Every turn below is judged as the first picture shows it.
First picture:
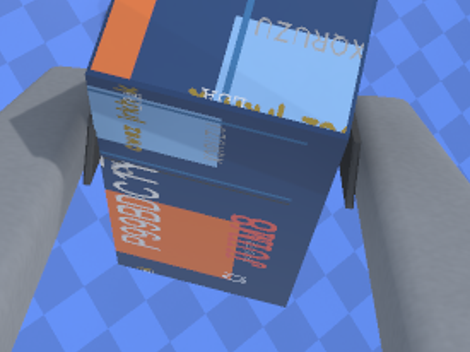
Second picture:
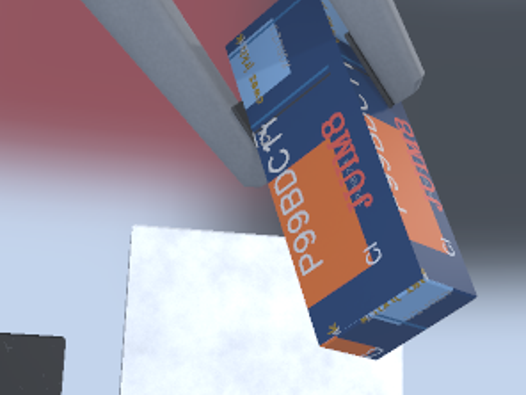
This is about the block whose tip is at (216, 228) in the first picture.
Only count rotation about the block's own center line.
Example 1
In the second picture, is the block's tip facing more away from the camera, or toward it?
toward

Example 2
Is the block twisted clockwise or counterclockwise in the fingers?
clockwise
